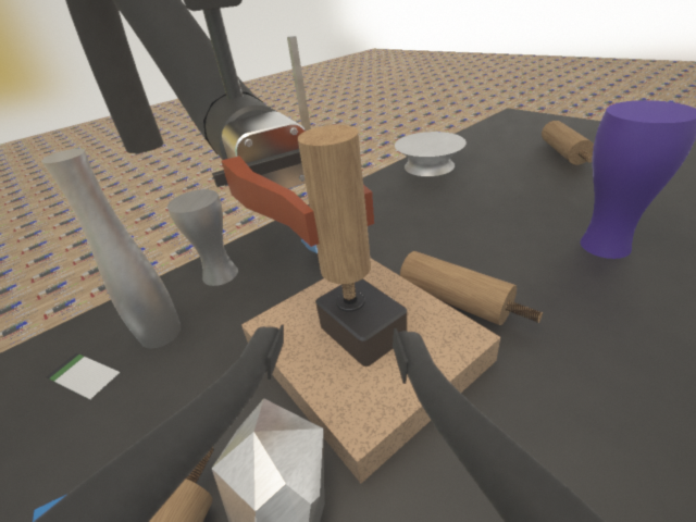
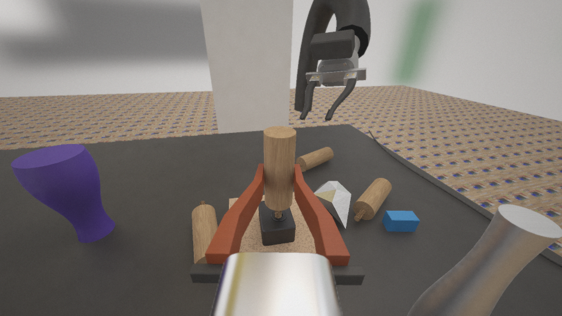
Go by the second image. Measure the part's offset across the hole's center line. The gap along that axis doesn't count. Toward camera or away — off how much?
2.5 mm toward the camera.
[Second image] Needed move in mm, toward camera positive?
-2.5 mm
